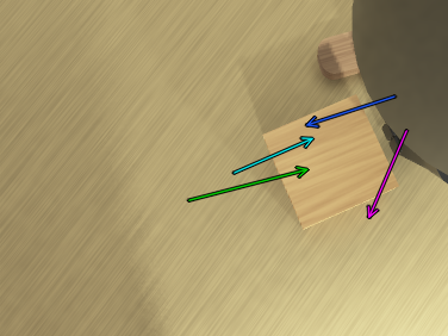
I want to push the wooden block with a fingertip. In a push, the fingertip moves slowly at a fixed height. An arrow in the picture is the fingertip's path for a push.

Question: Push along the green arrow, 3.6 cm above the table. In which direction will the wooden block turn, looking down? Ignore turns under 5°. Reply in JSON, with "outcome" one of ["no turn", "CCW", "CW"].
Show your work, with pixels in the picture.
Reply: The push goes from (188, 200) to (307, 169).
In the picture, it goes mostly right.
The center of mass is at (328, 166). Projected to the push's height, it's at (329, 162).
The push's line passes through the center of mass.
Pushing right, through the center of mass, slides it with almost no turn.
Answer: {"outcome": "no turn"}
